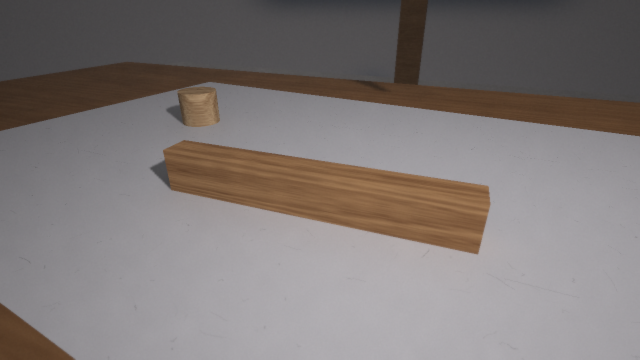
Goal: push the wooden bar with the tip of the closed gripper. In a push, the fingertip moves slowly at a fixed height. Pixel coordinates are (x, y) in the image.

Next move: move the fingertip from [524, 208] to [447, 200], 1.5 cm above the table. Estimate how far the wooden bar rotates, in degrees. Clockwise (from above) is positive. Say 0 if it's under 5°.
0
